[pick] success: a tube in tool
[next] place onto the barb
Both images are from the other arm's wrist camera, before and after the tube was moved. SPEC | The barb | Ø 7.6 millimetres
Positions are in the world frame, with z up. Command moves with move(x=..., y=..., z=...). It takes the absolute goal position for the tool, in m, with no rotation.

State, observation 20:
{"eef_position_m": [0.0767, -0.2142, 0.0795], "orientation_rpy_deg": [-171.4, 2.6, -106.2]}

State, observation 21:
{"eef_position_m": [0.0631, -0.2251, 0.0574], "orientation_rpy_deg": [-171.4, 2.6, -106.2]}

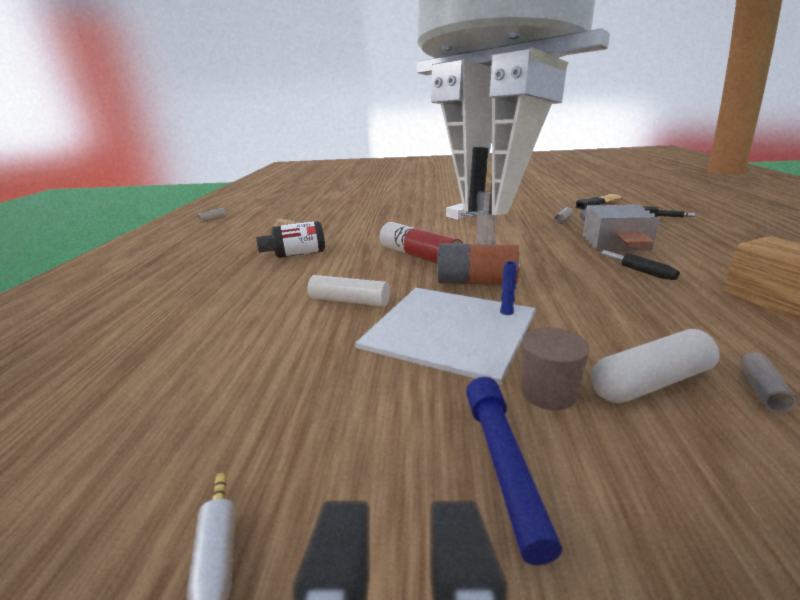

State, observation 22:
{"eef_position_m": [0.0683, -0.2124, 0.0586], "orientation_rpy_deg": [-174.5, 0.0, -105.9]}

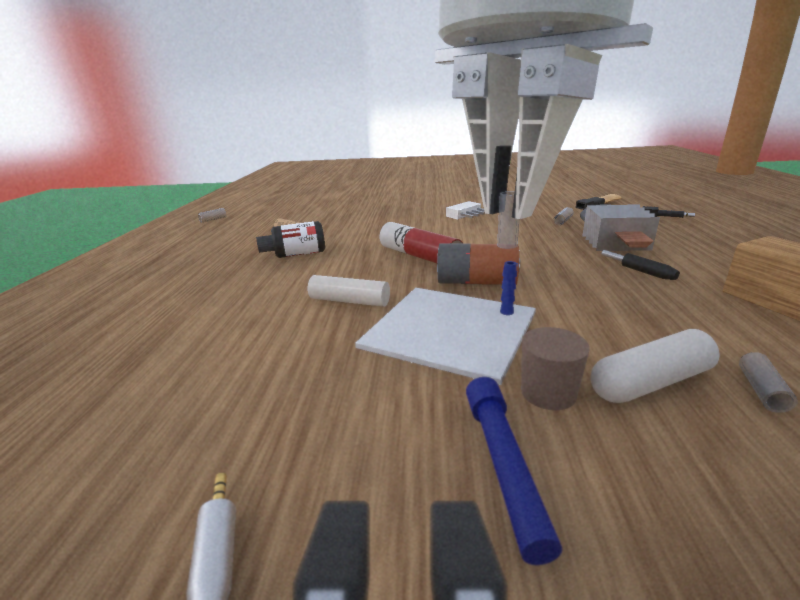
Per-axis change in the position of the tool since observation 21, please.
[0.0052, 0.0127, 0.0012]
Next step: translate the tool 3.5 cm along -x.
move(x=0.0333, y=-0.2124, z=0.0586)
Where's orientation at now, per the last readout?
[-174.5, 0.0, -105.9]
